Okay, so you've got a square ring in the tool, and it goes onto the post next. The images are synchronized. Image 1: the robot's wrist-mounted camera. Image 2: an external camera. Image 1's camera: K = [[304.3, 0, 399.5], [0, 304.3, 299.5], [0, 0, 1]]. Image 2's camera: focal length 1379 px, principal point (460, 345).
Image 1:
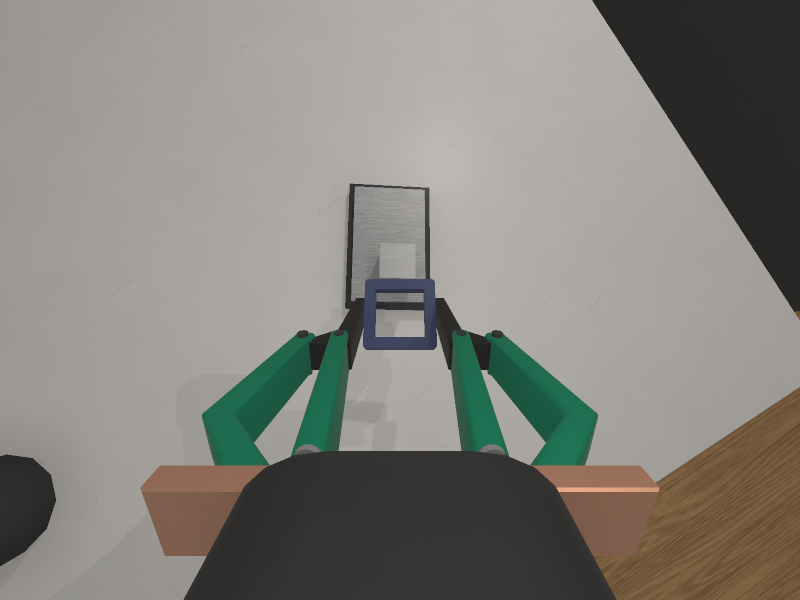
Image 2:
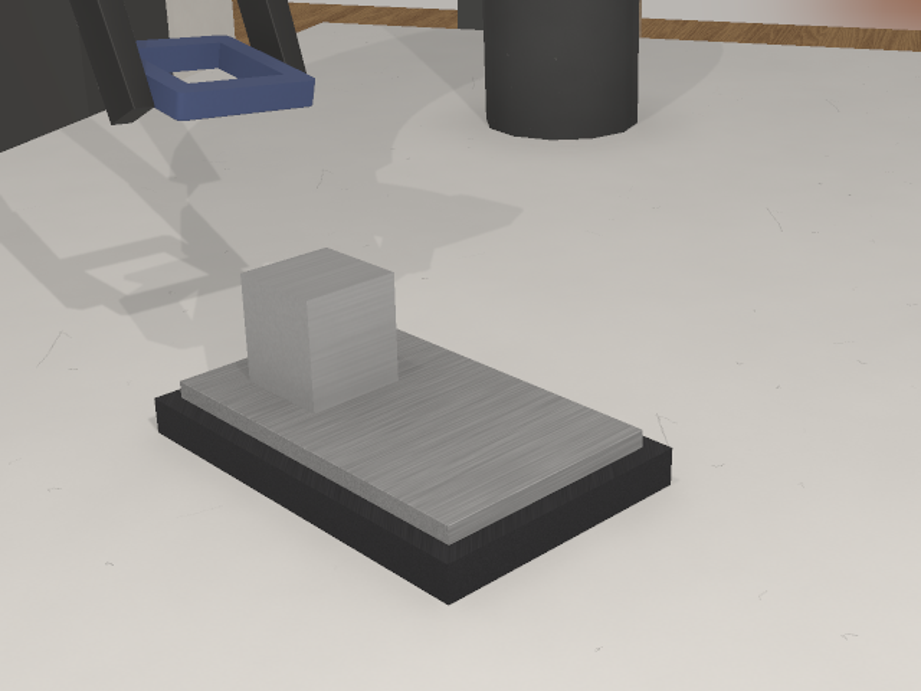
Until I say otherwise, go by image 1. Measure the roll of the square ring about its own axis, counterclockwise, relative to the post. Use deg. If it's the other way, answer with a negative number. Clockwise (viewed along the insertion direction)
0.0
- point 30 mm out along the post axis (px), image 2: (309, 149)
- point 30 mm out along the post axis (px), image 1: (401, 246)
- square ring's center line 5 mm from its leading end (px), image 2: (204, 69)
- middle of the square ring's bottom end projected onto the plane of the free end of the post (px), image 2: (216, 230)

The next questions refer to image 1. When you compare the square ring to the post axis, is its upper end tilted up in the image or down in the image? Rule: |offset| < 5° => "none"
up

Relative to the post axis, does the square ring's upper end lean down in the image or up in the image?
up
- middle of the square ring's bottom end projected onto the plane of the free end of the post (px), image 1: (395, 321)

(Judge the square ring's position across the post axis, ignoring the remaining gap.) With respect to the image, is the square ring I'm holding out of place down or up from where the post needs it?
down

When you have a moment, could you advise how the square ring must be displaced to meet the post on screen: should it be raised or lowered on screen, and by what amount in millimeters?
Raised, 44.1 mm
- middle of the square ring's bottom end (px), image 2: (203, 88)
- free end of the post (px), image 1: (397, 260)
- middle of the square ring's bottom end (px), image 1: (399, 315)
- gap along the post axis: 37.1 mm

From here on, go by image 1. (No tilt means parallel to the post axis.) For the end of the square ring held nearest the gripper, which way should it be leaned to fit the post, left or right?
right

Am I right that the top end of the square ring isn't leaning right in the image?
Yes
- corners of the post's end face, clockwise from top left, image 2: (240, 273), (326, 247), (394, 272), (306, 301)
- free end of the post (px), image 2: (317, 272)
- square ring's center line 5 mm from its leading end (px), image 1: (399, 313)
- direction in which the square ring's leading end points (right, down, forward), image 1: [0.00, 0.31, 0.95]
